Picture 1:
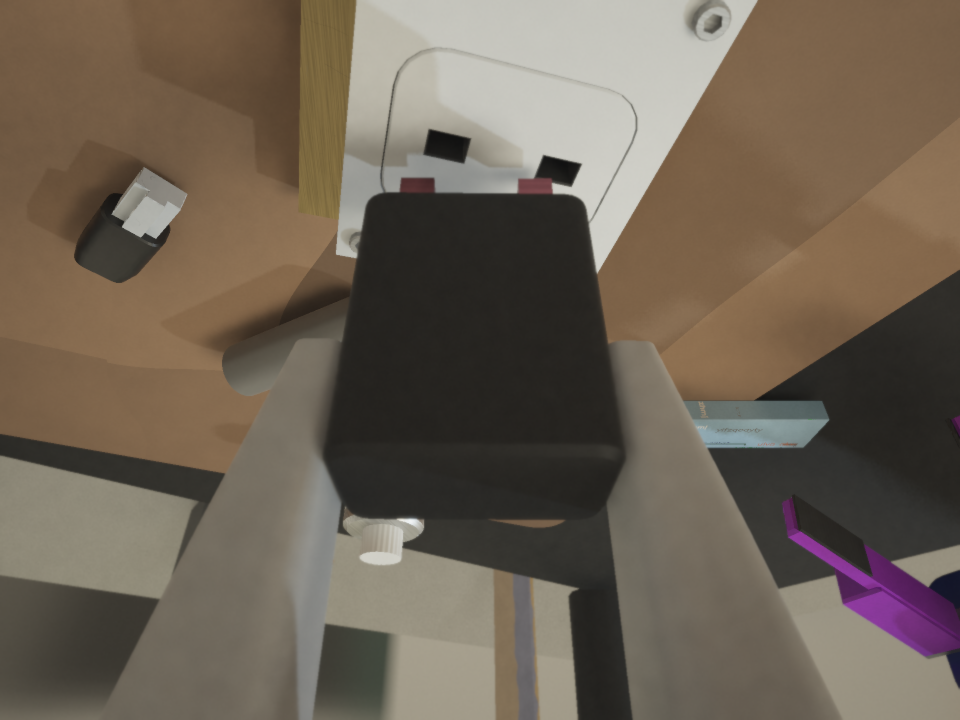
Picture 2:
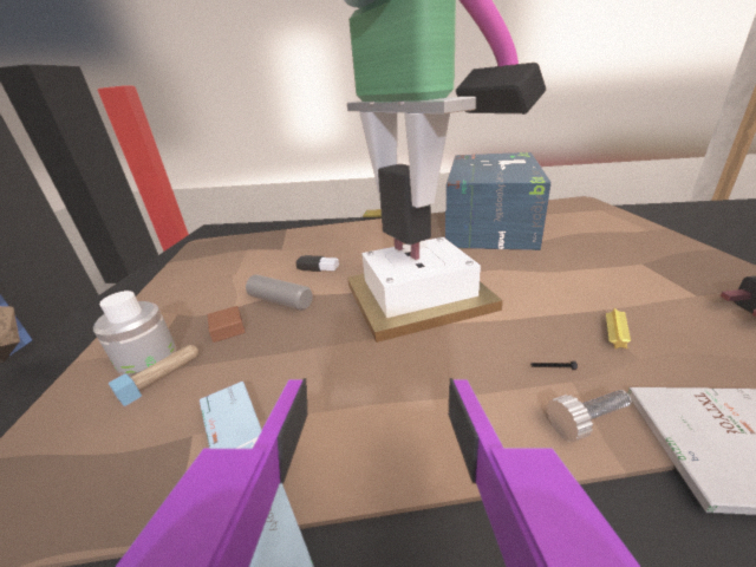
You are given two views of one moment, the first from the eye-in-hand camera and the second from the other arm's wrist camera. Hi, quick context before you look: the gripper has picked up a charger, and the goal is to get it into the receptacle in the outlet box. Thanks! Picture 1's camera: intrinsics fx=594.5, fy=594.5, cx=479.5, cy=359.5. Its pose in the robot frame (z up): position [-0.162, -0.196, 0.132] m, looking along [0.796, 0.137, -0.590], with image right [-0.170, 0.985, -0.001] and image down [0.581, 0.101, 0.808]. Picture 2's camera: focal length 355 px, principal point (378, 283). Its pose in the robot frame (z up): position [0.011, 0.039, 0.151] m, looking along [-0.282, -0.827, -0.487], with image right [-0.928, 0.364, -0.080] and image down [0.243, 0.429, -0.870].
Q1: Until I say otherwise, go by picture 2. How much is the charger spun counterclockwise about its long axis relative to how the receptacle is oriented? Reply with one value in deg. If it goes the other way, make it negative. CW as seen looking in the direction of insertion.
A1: 14
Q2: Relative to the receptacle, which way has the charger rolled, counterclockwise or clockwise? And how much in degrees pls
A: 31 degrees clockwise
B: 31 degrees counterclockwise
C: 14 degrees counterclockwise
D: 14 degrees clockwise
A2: C
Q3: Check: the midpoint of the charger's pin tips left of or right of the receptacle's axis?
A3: left
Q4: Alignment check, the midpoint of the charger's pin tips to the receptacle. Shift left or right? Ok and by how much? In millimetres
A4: right, 5 mm
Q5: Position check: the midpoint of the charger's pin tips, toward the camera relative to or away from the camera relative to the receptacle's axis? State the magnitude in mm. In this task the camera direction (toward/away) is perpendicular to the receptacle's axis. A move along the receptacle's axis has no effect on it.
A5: away, 3 mm
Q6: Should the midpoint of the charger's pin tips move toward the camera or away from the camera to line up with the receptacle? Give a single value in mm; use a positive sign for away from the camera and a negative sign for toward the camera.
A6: -3
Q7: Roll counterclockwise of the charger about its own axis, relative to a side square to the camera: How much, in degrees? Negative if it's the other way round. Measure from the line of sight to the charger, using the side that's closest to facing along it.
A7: 34
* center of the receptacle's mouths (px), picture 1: (503, 159)
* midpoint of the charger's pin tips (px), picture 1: (476, 185)
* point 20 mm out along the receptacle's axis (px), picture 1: (506, 230)
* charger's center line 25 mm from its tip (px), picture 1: (475, 280)
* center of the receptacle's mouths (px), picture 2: (414, 259)
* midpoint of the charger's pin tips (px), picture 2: (406, 253)
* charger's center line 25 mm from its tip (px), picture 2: (405, 222)
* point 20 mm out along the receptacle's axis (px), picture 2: (413, 234)
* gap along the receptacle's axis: 4 mm
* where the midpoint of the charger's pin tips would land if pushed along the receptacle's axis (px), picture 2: (407, 258)
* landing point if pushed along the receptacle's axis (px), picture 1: (476, 172)
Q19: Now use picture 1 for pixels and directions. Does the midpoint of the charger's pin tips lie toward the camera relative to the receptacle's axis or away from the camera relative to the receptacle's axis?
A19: away
